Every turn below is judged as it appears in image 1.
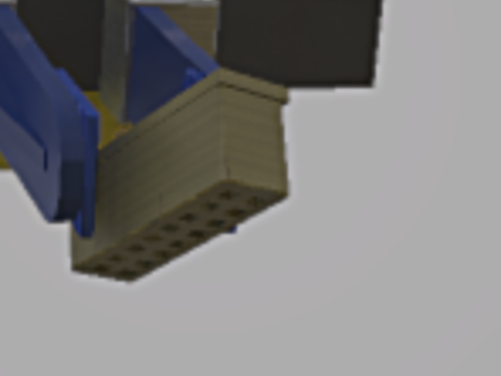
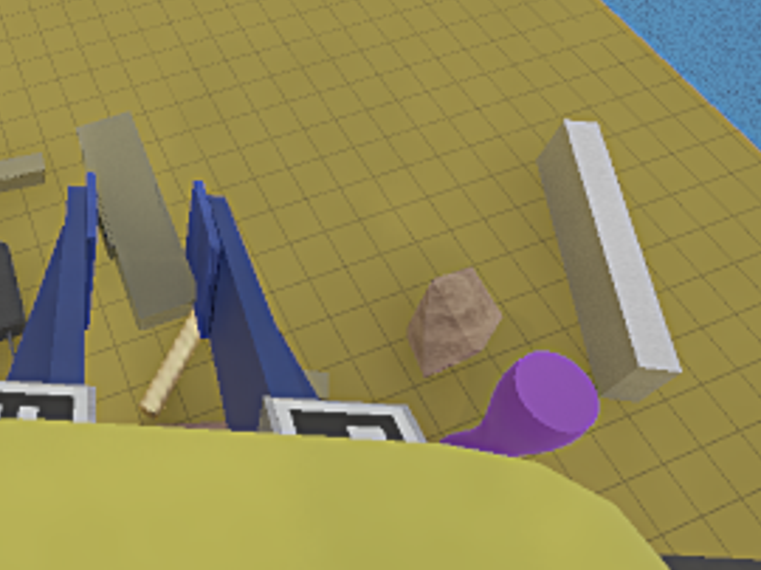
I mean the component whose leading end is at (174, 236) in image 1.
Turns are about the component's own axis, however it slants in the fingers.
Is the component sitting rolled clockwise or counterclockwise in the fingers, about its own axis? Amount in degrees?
21° clockwise
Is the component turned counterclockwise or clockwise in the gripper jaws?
Clockwise
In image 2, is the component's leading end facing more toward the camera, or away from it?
Away
